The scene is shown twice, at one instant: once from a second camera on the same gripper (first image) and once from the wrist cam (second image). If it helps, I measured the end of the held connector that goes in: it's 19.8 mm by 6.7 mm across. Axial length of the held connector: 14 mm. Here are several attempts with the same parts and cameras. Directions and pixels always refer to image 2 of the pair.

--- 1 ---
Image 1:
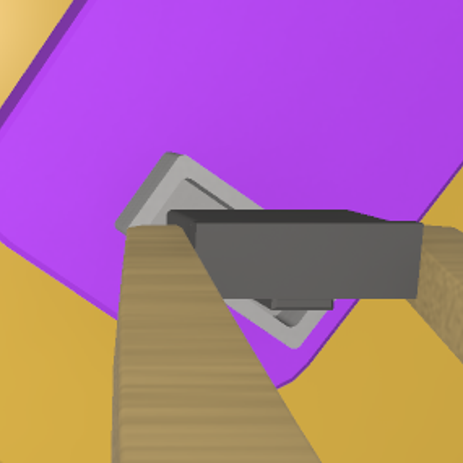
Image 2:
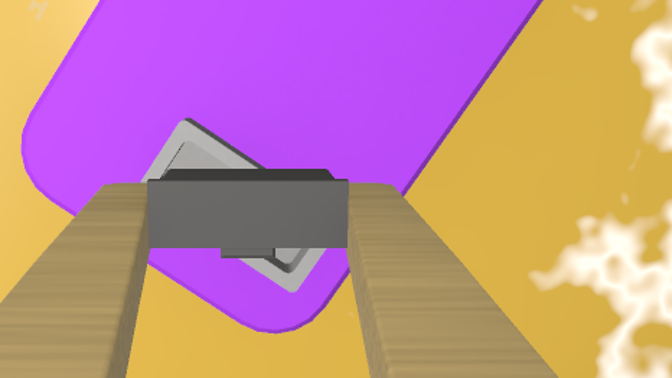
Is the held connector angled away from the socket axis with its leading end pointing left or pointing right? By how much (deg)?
0.6 degrees left
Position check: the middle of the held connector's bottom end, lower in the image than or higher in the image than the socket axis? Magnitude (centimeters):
0.18 cm higher
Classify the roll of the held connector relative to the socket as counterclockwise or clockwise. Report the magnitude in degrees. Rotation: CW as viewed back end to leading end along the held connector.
33.8 degrees counterclockwise
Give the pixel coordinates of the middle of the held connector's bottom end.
[248, 195]
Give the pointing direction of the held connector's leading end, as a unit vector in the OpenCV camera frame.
[0.00, -0.19, 0.98]

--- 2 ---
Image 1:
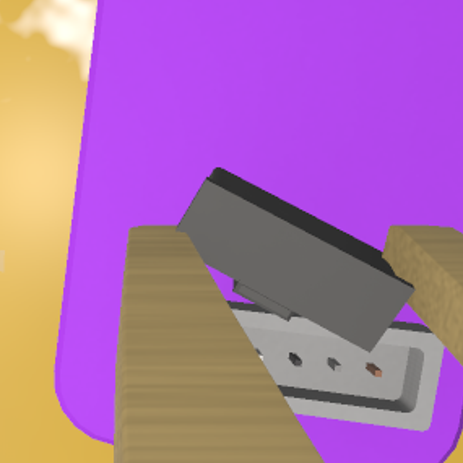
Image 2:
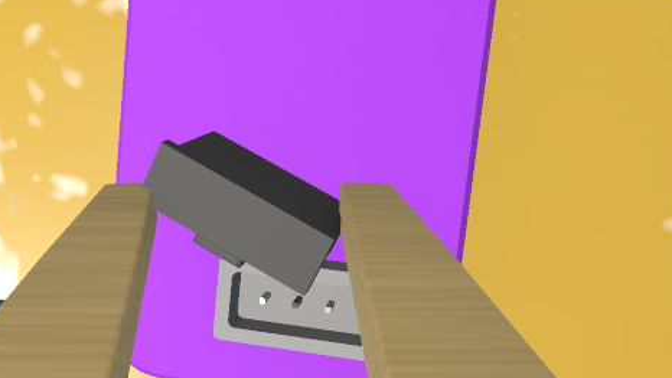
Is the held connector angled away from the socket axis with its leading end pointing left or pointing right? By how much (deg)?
6.4 degrees right
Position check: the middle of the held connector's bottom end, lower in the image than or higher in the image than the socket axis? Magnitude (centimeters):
1.47 cm higher
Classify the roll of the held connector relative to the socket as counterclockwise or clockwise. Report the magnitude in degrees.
22.2 degrees clockwise
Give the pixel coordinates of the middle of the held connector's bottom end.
[270, 191]
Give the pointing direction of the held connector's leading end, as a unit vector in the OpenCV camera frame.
[0.31, -0.25, 0.92]
